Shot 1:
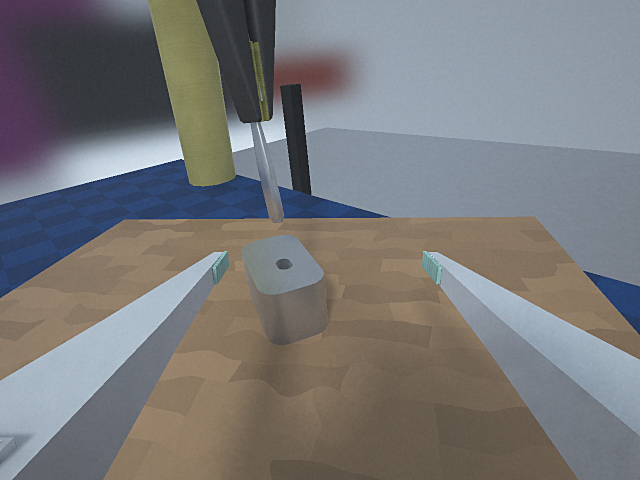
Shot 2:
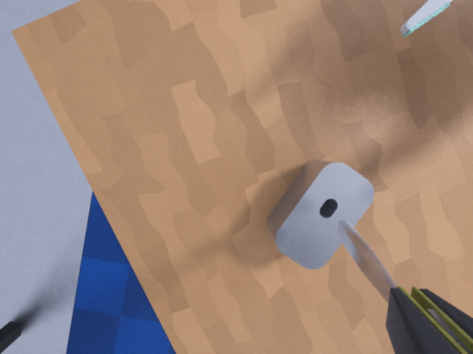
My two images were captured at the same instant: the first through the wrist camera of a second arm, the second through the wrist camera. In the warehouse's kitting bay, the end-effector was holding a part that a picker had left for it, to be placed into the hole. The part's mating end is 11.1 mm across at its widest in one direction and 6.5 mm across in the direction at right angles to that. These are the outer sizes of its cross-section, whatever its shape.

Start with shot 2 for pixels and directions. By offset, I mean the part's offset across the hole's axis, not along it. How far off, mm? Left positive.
4 mm
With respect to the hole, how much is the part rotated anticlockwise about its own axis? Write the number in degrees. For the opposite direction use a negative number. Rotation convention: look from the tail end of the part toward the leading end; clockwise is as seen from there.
30
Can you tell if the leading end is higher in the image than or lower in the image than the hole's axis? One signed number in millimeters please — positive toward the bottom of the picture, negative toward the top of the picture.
3
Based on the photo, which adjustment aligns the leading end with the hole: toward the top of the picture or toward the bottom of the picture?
Up
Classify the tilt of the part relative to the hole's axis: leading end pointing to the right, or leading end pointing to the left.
Right
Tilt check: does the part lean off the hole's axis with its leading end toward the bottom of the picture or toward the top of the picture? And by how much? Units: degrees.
10 degrees up
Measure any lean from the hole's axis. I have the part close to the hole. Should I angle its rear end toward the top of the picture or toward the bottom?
Top
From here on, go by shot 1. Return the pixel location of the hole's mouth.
(284, 263)
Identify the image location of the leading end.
(278, 222)
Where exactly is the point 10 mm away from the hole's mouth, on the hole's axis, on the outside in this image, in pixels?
(281, 250)
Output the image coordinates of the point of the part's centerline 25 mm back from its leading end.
(269, 183)
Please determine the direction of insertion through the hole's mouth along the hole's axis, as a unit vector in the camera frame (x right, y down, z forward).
[0.09, 0.88, 0.46]
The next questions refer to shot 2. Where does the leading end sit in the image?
(340, 225)
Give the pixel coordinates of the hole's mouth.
(328, 208)
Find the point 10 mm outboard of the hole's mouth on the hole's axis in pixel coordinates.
(334, 212)
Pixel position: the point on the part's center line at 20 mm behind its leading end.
(355, 244)
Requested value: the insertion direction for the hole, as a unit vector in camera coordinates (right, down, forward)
[-0.04, -0.11, 0.99]
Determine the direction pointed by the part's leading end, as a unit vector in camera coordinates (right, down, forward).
[0.04, -0.29, 0.96]
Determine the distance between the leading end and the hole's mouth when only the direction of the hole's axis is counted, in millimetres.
28
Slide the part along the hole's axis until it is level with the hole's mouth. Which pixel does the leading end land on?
(322, 213)
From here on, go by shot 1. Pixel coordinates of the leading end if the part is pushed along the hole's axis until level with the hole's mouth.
(283, 260)
